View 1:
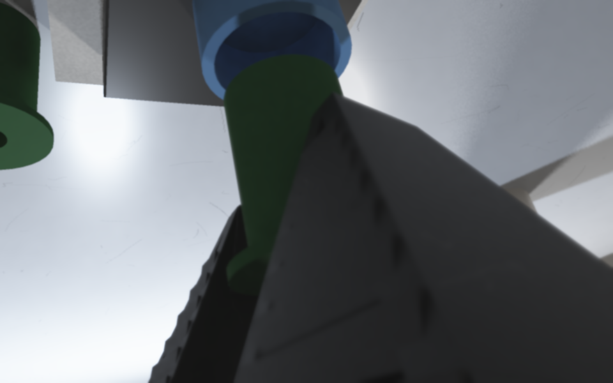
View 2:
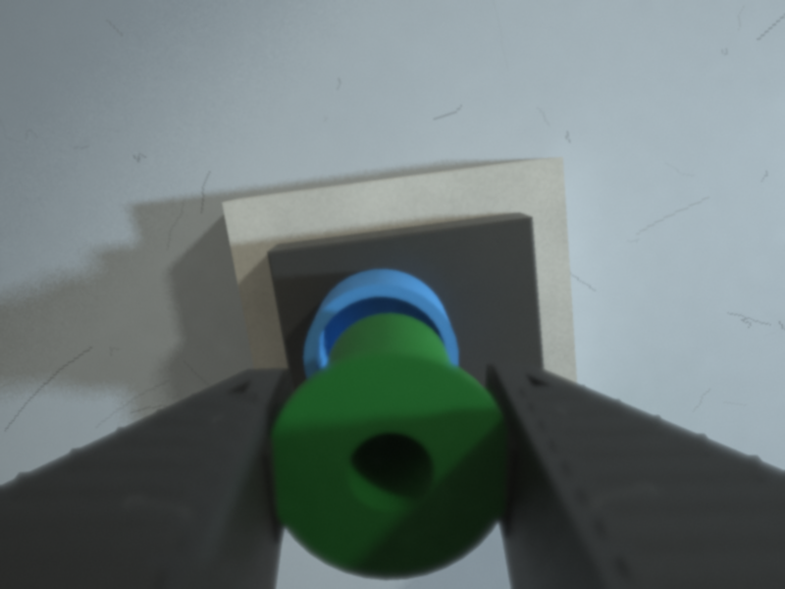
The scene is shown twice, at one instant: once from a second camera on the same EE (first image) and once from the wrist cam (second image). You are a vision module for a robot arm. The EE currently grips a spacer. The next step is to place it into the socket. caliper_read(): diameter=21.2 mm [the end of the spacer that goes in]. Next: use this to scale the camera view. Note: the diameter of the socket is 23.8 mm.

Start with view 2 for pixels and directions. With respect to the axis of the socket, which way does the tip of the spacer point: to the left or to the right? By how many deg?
0.0 deg
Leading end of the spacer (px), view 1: (282, 96)
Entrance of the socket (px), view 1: (278, 63)
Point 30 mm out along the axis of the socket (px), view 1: (314, 208)
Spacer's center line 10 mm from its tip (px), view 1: (293, 142)
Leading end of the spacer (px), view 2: (388, 373)
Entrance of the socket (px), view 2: (381, 360)
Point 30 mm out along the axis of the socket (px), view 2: (380, 435)
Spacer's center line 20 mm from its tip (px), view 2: (389, 425)
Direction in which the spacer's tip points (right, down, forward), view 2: [-0.01, -0.22, 0.98]
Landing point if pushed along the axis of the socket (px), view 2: (388, 360)
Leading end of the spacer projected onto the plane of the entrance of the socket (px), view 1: (275, 68)

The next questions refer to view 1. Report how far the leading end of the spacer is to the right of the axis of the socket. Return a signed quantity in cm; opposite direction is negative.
-0.08

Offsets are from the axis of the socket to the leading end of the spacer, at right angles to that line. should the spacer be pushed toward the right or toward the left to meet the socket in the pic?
toward the right

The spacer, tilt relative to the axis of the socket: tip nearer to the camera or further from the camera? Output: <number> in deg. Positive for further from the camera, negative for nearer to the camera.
-0.1
